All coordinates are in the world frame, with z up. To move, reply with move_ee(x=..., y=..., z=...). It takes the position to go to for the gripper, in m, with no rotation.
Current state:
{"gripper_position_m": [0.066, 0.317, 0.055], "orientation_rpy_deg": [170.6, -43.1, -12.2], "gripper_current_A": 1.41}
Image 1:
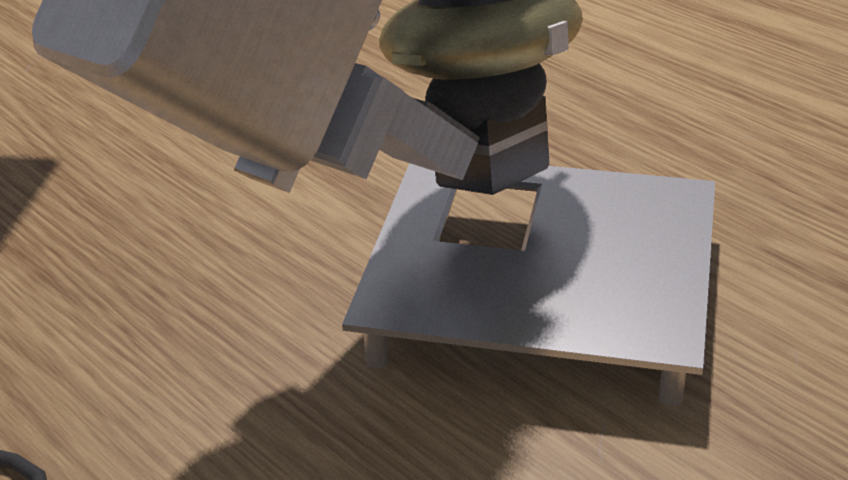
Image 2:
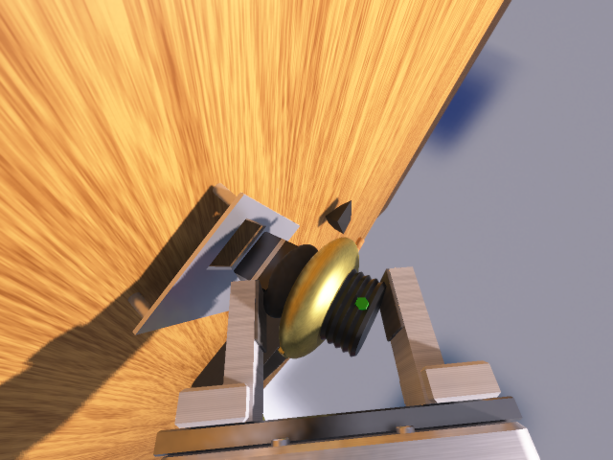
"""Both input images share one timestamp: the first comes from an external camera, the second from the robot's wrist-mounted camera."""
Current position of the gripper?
[0.066, 0.317, 0.055]
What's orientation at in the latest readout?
[170.6, -43.1, -12.2]
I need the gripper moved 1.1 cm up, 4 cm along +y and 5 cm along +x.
move_ee(x=0.116, y=0.357, z=0.066)
